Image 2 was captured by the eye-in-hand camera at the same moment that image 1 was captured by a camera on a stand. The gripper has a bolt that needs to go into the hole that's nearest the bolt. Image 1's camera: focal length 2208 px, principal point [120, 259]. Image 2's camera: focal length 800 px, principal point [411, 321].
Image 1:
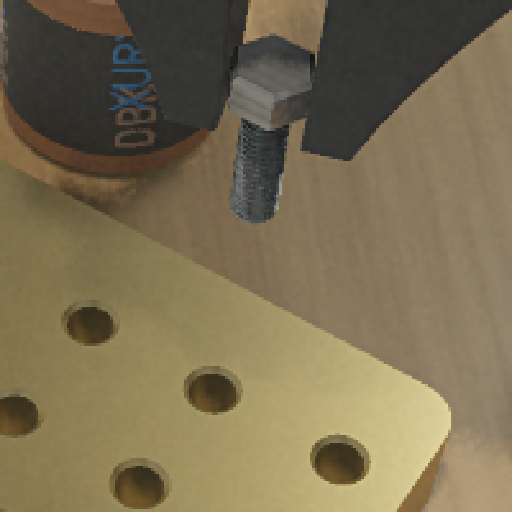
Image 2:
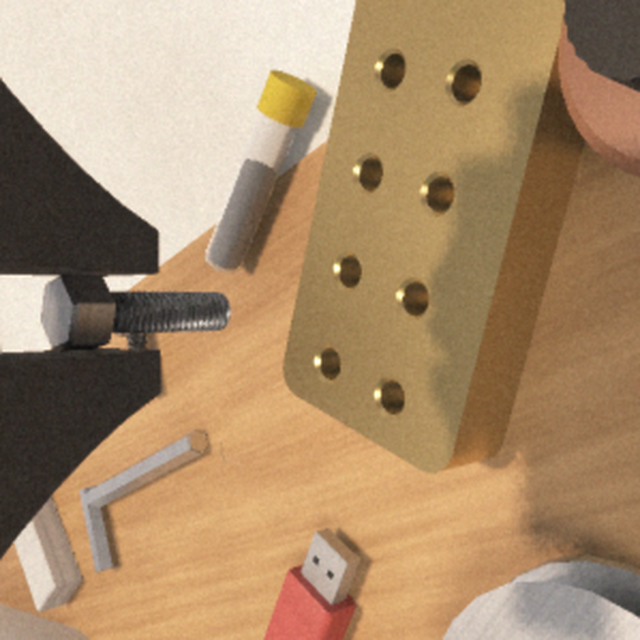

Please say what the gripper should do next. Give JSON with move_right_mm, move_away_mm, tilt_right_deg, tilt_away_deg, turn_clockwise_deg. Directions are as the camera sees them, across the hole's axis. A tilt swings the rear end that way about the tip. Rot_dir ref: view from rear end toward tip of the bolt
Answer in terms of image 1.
{"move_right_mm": -1.7, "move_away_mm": 2.3, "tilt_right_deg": 0, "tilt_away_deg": 0, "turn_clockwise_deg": 0}

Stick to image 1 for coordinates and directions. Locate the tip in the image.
[253, 206]

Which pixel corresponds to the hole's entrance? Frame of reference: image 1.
[213, 389]

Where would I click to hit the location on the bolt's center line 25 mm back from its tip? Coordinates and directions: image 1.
[274, 63]

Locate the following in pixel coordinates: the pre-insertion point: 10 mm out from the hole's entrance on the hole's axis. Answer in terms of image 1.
[219, 346]

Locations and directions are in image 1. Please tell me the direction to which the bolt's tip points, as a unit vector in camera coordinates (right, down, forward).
[-0.05, 0.63, 0.78]

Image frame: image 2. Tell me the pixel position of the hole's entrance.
[412, 298]

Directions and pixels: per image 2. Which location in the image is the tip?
[220, 311]

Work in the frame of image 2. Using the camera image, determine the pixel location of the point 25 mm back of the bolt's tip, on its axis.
[56, 313]

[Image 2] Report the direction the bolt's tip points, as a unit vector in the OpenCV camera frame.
[0.66, -0.02, 0.75]

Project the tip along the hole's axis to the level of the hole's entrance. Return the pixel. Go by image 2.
[404, 309]

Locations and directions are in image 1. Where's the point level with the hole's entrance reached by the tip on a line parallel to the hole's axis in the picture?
[223, 404]

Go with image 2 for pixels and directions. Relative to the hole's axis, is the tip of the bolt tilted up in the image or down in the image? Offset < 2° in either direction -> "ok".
ok
